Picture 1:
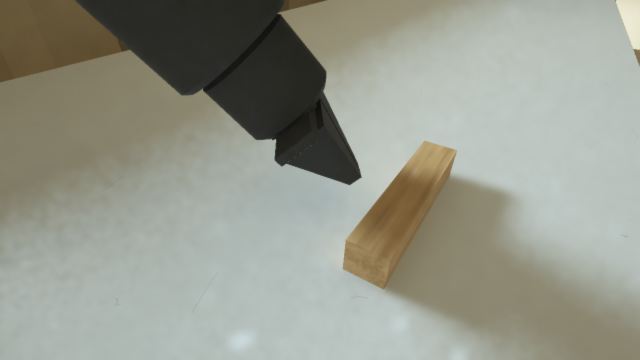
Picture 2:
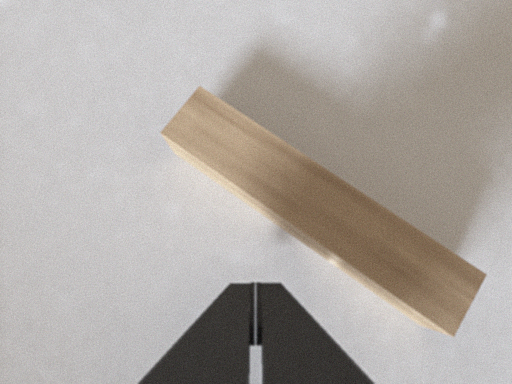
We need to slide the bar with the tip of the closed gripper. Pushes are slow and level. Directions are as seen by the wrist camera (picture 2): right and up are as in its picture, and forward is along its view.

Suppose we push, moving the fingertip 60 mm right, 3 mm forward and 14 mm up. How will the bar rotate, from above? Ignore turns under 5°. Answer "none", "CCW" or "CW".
CCW
